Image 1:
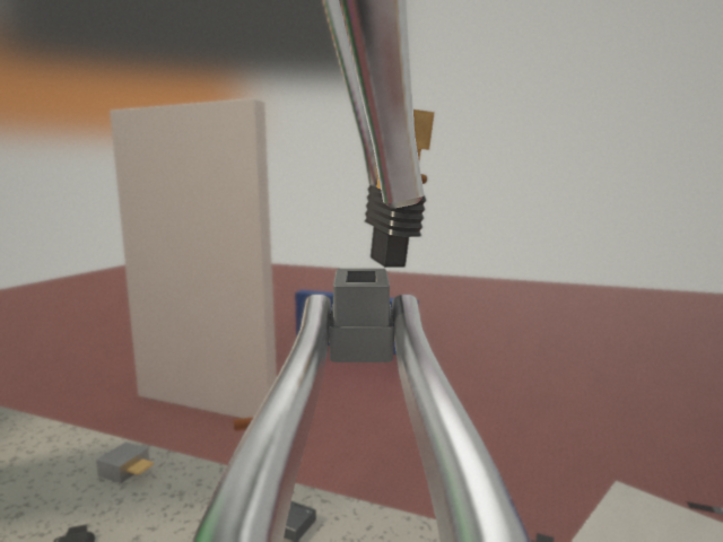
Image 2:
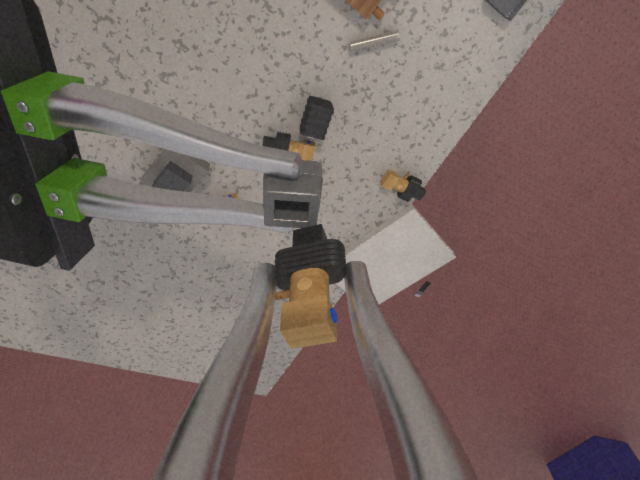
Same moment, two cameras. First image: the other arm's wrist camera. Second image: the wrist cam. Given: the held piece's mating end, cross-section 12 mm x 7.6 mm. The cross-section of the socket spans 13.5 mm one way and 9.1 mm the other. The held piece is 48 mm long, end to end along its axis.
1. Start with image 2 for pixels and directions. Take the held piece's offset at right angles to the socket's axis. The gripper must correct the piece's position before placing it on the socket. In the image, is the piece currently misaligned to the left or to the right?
To the right
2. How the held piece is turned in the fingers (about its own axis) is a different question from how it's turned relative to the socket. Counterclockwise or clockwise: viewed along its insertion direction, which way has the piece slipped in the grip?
It has slipped counterclockwise in the grip.
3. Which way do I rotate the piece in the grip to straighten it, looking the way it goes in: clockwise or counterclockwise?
clockwise
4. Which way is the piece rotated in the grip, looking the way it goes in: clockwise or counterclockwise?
counterclockwise
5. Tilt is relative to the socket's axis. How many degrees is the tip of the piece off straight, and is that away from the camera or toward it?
6°, toward the camera
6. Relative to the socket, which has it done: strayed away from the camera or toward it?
away
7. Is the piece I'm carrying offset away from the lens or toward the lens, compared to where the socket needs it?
It's offset away from the lens.
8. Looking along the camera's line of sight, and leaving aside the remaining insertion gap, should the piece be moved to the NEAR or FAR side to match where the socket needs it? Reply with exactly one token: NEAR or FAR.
NEAR
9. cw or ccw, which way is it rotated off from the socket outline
ccw
